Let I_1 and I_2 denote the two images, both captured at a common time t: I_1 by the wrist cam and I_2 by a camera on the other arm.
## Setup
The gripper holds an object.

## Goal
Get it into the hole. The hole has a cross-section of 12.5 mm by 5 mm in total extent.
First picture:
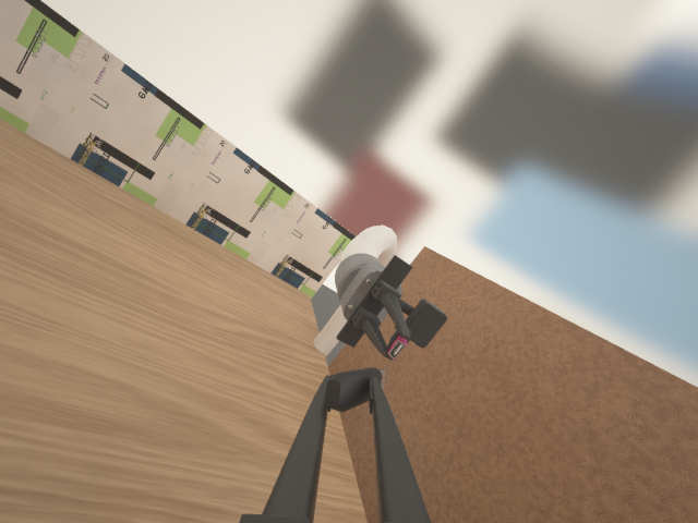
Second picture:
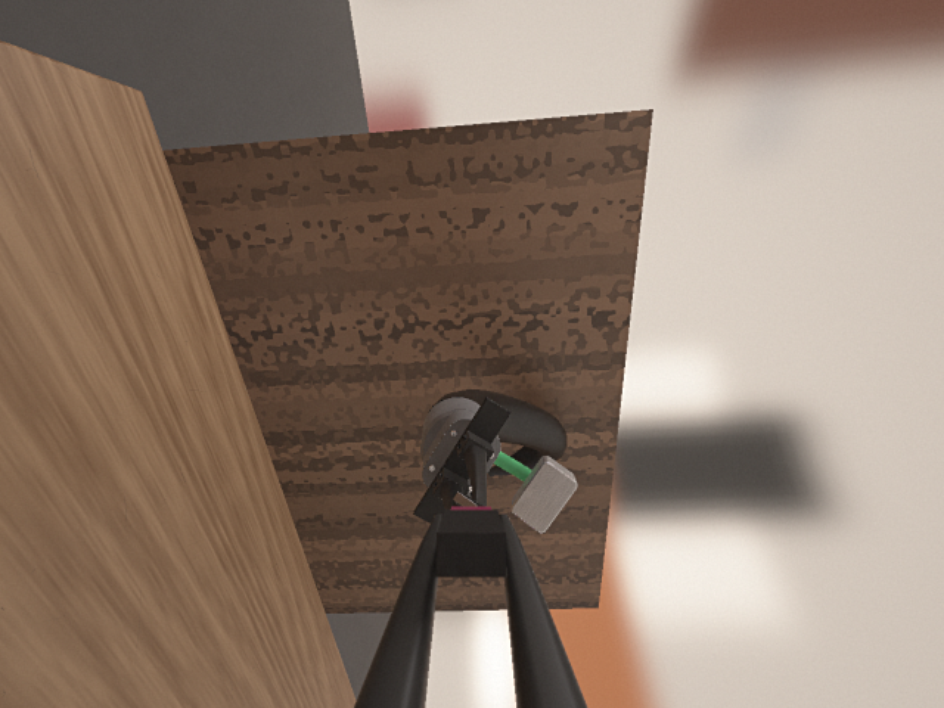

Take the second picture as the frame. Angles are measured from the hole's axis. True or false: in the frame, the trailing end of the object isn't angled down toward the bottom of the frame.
False

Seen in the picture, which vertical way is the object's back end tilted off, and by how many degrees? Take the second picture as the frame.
Down, 21°

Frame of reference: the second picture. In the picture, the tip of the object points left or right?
left

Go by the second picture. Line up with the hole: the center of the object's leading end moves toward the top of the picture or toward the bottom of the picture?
up

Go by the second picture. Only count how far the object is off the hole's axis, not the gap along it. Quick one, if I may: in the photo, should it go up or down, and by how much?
Up, 3 mm

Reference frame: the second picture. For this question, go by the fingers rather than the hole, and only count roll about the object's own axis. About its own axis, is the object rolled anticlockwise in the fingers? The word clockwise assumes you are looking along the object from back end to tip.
no

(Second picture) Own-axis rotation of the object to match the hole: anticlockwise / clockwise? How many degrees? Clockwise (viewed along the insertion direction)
clockwise, 33°
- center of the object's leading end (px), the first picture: (381, 380)
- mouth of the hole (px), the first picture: (396, 349)
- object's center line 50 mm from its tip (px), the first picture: (336, 392)
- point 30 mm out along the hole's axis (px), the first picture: (392, 365)
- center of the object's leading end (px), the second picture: (464, 501)
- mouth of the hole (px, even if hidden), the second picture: (471, 517)
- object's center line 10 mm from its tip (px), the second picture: (466, 505)
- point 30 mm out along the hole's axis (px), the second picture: (471, 502)
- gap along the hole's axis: 50 mm
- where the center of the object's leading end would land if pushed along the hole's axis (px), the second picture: (462, 526)
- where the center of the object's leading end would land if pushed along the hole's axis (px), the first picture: (390, 350)
